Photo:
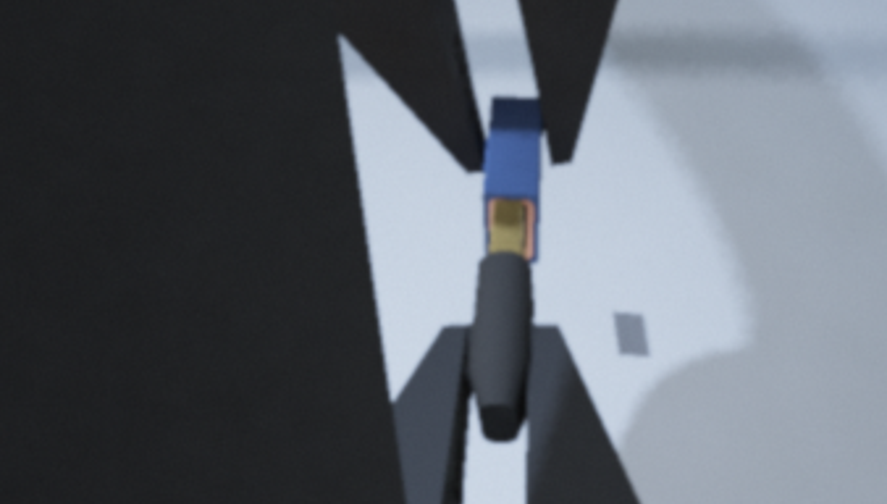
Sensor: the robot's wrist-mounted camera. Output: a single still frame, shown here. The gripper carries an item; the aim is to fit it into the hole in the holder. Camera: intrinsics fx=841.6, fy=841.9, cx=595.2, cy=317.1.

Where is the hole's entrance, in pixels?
(511, 230)
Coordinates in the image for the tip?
(510, 227)
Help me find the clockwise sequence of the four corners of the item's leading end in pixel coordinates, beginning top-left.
(493, 200), (522, 199), (527, 252), (499, 253)
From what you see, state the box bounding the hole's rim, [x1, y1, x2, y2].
[495, 202, 527, 255]
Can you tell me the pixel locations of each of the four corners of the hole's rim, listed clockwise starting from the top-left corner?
(495, 202), (527, 204), (526, 255), (497, 254)
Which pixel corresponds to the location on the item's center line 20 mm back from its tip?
(504, 325)
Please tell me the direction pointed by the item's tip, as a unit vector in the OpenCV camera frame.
[-0.02, -0.78, 0.62]
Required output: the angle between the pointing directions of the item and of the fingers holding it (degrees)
2
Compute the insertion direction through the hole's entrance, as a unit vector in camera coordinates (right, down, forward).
[-0.02, -0.80, 0.60]
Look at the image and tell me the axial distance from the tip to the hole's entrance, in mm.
1.9
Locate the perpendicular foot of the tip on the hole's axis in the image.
(511, 238)
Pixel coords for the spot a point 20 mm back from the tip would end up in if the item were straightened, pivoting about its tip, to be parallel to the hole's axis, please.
(504, 328)
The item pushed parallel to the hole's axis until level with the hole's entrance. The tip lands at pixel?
(511, 218)
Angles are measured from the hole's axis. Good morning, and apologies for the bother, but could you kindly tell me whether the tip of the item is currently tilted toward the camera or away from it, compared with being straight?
Away
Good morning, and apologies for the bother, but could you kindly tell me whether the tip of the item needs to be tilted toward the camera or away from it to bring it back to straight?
Toward
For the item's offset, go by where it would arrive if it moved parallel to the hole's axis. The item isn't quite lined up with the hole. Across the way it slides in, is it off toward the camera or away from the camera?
toward
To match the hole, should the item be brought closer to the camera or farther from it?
Farther
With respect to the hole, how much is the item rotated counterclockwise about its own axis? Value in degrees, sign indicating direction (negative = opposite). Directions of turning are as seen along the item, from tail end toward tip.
4
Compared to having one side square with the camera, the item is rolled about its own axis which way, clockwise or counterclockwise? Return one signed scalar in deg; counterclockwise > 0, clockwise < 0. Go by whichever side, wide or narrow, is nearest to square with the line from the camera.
7
